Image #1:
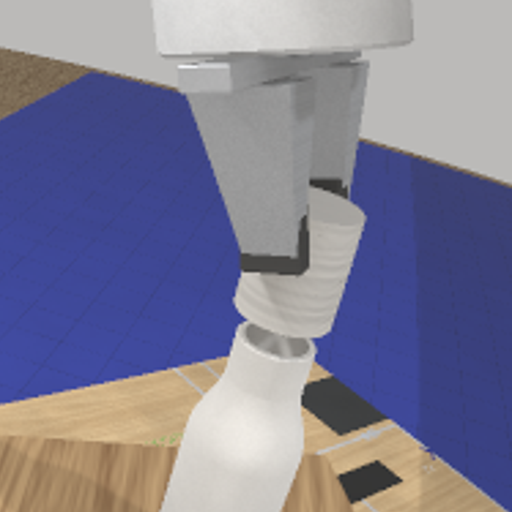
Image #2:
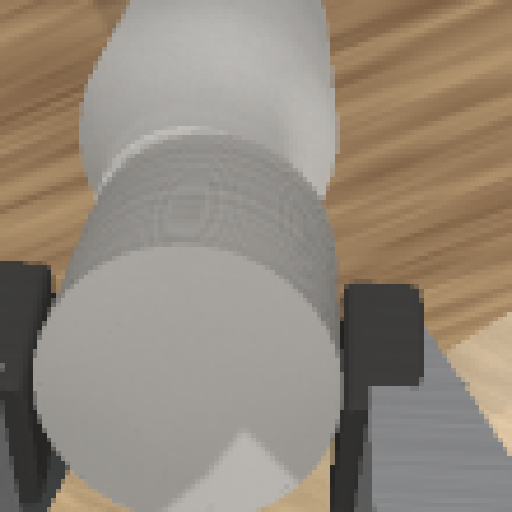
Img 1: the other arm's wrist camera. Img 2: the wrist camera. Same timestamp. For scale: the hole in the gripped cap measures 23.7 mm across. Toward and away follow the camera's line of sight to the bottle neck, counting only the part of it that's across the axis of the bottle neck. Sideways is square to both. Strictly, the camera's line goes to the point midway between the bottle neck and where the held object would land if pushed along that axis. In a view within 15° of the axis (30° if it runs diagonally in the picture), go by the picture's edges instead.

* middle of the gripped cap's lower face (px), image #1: (282, 313)
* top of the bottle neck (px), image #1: (277, 338)
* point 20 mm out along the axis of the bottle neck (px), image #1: (296, 274)
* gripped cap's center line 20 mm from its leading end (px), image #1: (302, 245)
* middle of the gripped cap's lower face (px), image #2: (211, 257)
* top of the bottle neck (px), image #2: (191, 227)
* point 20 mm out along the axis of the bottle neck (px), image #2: (178, 296)
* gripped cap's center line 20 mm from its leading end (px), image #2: (197, 335)
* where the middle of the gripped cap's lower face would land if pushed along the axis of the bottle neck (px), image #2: (215, 227)
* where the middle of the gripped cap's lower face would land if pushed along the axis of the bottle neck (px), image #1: (273, 342)
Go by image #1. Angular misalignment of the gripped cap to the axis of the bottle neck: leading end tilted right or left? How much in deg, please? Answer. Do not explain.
0 degrees
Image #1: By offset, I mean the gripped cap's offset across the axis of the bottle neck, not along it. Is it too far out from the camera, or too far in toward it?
Too far in toward the camera, 3 mm.
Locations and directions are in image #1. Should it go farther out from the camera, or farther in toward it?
Farther out from the camera, 3 mm.
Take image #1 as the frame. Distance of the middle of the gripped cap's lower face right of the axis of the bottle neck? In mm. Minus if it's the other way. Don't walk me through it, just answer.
-1
